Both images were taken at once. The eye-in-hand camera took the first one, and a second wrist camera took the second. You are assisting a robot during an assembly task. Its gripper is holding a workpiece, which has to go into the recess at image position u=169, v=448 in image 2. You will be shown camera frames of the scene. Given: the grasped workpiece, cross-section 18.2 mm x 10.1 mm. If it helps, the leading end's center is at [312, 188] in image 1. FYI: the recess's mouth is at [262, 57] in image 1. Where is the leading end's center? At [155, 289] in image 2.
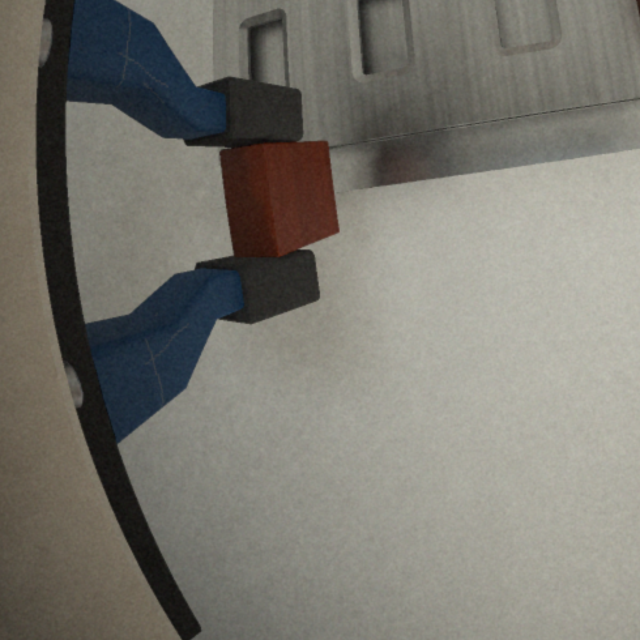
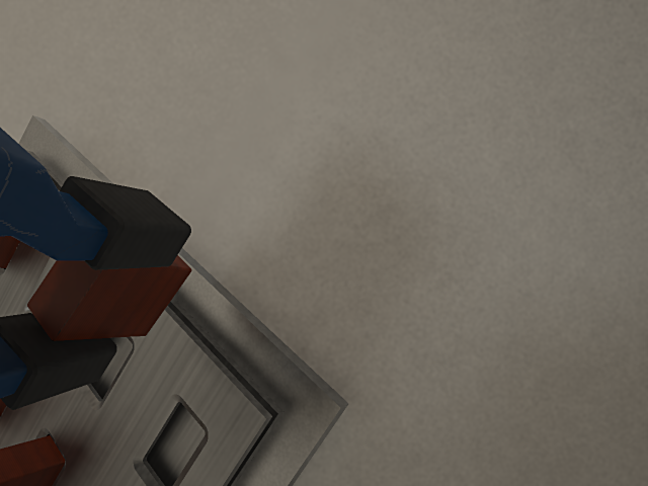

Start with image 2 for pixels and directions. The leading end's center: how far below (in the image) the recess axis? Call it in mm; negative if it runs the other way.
-35.2

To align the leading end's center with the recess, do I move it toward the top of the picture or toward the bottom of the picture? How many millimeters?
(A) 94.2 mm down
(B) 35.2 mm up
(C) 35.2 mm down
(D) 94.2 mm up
C

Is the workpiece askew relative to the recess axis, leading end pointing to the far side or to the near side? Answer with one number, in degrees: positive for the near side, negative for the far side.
-4.9

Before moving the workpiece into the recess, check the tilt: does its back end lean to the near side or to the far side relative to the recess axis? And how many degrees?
Near side, 4.9°

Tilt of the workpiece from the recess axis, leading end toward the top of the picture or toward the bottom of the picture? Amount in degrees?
Down, 0.9°

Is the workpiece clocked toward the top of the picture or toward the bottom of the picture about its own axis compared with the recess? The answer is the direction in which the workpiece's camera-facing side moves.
Down

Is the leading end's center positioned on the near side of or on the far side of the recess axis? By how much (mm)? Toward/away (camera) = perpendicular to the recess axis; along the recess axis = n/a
Near side, 12.6 mm

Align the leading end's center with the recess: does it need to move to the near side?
No
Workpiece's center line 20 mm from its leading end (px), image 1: [250, 201]
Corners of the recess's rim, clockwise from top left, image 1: [244, 26], [279, 15], [283, 92], [247, 100]
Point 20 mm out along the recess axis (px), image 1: [210, 39]
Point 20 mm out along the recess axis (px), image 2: [89, 480]
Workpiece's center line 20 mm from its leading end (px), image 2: [71, 282]
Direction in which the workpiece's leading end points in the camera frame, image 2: [0.35, 0.16, 0.92]
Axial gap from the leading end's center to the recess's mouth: 11.5 mm
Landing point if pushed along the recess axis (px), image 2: [193, 290]
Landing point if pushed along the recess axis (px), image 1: [338, 187]
